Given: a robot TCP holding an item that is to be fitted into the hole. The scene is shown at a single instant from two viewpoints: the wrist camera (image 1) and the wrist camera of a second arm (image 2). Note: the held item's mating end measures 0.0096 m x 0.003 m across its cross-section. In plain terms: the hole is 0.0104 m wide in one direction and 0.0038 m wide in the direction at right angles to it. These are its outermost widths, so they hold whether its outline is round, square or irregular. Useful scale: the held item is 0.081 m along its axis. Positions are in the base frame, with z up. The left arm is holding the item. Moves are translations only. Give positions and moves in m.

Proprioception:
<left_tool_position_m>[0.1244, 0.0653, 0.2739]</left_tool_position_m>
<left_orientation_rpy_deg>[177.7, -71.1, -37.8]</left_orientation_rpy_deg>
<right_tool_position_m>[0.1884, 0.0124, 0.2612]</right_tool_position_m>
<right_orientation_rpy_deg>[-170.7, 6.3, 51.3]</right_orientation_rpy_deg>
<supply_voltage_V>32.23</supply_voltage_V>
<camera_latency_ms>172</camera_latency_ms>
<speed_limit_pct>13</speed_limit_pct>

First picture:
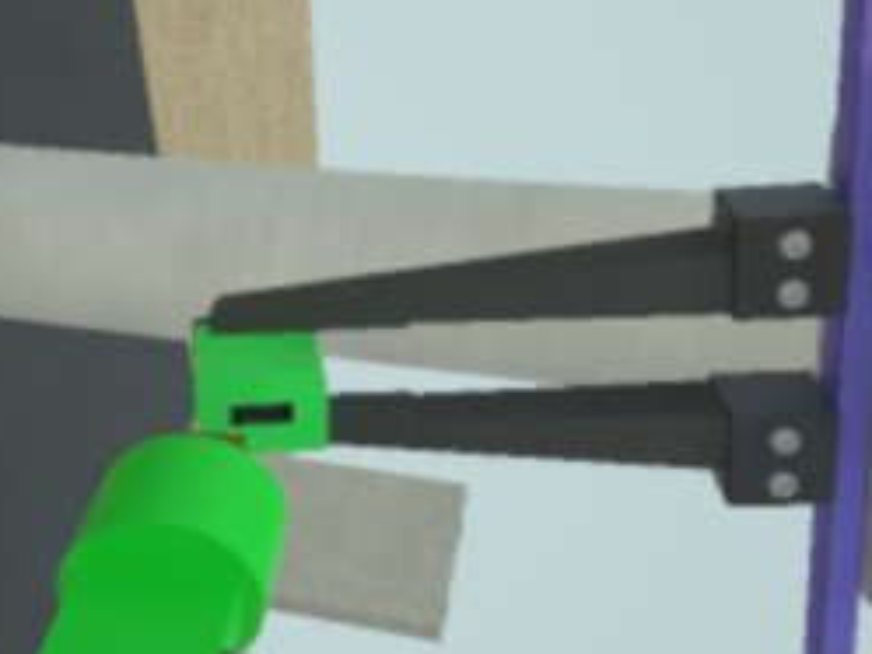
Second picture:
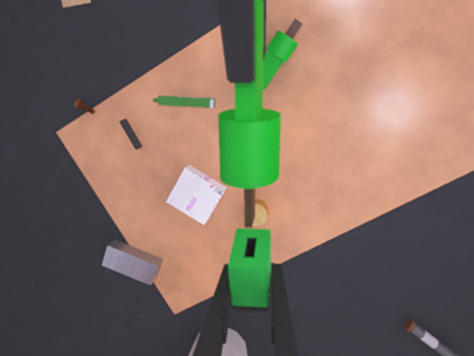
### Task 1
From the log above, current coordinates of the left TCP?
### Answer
[0.1244, 0.0653, 0.2739]

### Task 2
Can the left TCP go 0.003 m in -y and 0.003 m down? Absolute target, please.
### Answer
[0.1244, 0.0623, 0.2709]
